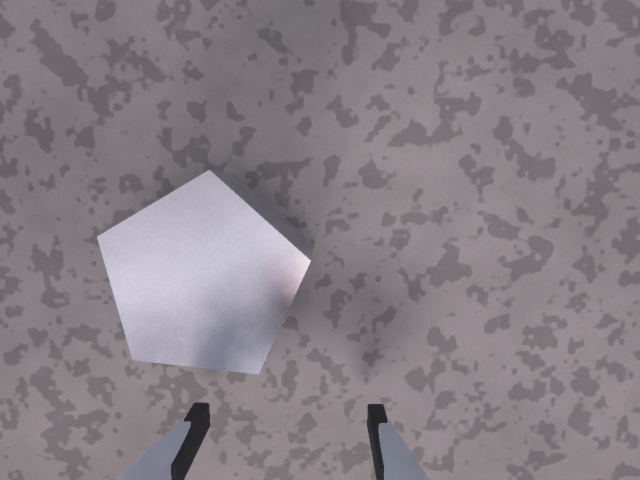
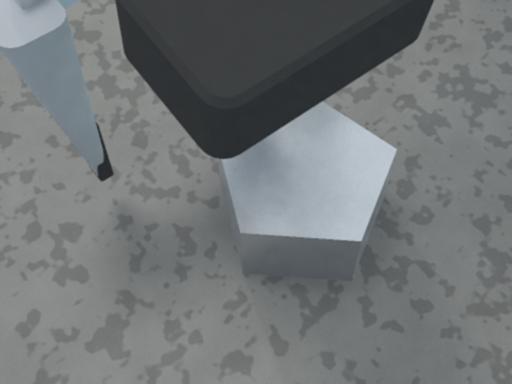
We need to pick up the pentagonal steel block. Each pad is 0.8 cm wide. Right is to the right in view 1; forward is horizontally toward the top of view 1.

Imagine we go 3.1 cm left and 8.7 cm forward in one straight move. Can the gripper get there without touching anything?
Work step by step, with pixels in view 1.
Path of the gripper's tip: [288, 415] to [206, 207]
Height above the table: 2.7 cm to 2.7 cm
After 2.4 cm, a finger hits the pentagonal steel block at [171, 362].
Answer: No.
